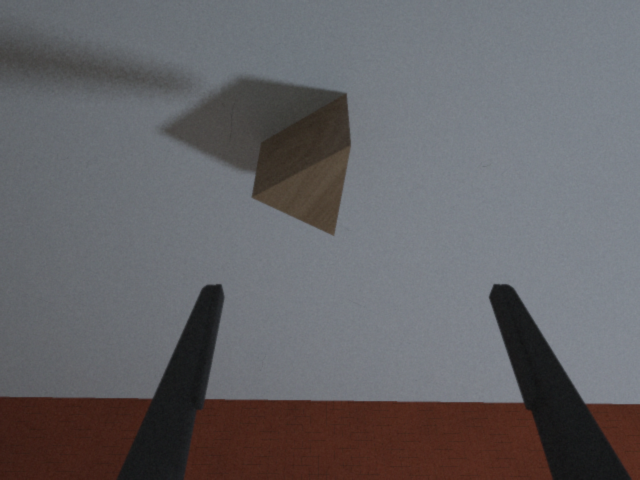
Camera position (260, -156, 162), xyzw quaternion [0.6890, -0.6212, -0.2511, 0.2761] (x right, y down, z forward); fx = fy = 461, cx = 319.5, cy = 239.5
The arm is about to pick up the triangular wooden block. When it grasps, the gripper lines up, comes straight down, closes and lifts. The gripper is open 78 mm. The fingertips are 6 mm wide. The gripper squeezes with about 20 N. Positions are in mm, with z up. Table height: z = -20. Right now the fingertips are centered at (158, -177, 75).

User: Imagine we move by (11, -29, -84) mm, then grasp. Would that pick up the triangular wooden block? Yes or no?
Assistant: No
